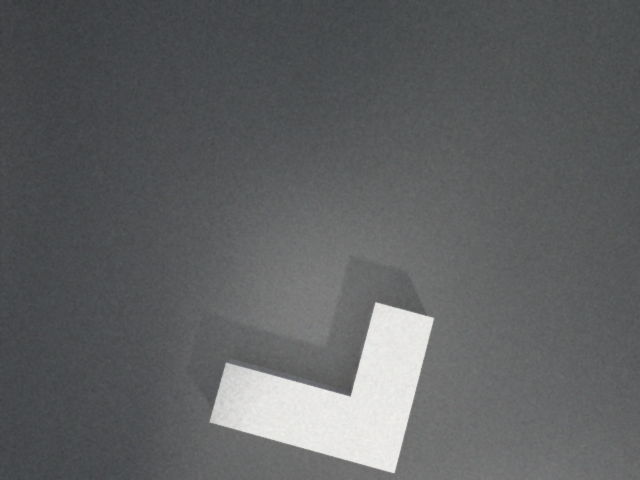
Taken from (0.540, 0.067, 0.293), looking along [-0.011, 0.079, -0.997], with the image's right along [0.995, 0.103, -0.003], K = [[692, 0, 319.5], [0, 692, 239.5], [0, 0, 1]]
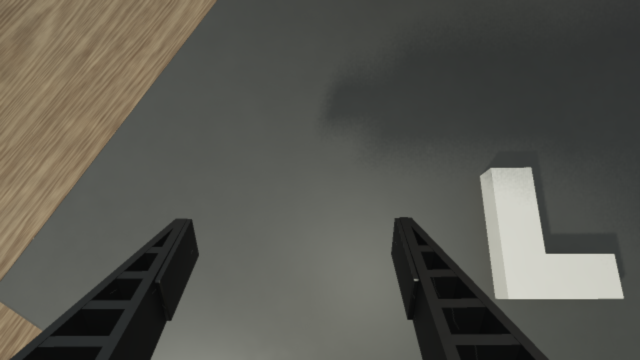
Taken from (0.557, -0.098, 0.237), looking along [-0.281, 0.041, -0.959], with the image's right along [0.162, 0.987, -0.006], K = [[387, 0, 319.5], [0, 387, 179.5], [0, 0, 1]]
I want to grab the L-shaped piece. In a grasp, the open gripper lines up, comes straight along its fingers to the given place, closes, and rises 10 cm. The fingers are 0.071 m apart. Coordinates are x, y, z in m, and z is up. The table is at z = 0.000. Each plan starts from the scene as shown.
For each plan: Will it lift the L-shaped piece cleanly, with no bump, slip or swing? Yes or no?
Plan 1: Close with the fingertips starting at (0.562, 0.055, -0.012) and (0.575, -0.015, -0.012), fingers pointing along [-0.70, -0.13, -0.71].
No
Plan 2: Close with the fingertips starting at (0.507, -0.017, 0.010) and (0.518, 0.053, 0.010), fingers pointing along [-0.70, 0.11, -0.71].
Yes
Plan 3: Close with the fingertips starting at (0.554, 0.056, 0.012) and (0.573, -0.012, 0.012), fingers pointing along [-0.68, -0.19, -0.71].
No
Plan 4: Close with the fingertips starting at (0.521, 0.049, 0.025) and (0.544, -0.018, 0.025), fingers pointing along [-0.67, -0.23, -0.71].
No
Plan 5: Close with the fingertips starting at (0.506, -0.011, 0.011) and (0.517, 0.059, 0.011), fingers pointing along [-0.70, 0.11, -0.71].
Yes
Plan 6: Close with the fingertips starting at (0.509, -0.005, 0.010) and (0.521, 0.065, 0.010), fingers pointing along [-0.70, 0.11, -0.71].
Yes
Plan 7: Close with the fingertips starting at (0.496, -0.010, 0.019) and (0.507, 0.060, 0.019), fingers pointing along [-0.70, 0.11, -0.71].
Yes
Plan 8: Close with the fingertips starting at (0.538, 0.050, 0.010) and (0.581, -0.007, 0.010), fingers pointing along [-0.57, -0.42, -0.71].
Yes
